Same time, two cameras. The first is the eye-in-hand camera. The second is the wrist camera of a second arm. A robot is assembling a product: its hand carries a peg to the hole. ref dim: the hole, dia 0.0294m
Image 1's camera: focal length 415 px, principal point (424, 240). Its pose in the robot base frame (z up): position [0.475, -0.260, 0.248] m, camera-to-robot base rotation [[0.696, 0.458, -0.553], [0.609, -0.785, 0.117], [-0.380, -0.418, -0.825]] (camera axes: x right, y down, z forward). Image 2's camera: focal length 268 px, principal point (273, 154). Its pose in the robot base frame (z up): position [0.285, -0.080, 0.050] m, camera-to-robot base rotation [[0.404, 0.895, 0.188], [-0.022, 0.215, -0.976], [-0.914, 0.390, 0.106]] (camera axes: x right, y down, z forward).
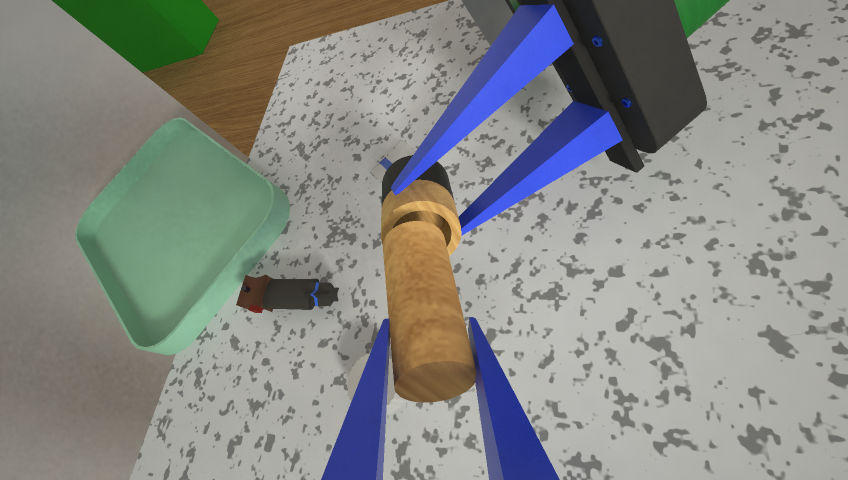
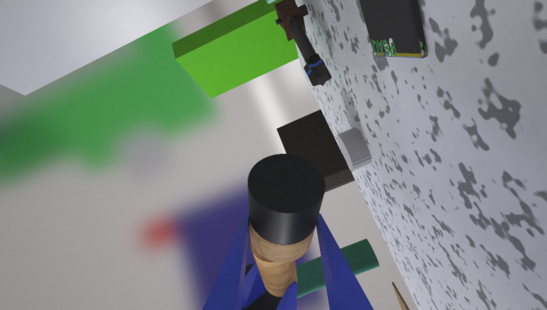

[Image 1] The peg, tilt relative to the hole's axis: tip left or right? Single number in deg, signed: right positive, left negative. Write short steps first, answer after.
Tip at (414, 244)
50 mm back along its center line: (429, 338)
If it were straight, that would be at (421, 328)
The difference has a component of 7.0 px right
At about 2.75 px/mm, that's 7.0 / 2.75 = 2.5 mm
Its rear end leans asin(2.5 / 50) = 3° that way, so its tip points left
Answer: -3
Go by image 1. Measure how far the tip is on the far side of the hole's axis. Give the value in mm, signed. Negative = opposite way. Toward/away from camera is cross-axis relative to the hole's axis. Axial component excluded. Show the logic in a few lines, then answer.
Image 1: tip at (414, 244), hole at (421, 236)
Image 2: tip at (271, 240), hole at (281, 232)
Let g be the gap along the axis, d the offset away from image 1's camera, and s the offset to the right in image 1
s ≈ -3.8 mm
In image 1 it looks 3.4 mm out along the axis: 0.59 g + 0.81 d + 0.01 s = 3.4
In image 2 it looks 6.1 mm out along the axis: 0.51 g - 0.56 d + 0.65 s = 6.1
Solving: g = 11.9 mm, d = -4.4 mm
Answer: -4.4
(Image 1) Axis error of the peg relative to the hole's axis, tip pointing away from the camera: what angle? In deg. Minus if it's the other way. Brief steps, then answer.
If it were straight, the peg would be seen about 37° from end-on
It's seen about 45° from end-on
Its rear end leans 45 - 37 = 8° farther from the camera, so its tip points closer to the camera
Answer: -8
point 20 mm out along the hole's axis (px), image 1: (424, 262)
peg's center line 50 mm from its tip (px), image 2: (278, 270)
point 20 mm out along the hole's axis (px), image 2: (279, 247)
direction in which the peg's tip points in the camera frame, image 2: [-0.10, -0.70, -0.71]
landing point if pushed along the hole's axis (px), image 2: (272, 231)
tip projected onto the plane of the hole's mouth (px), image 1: (412, 229)
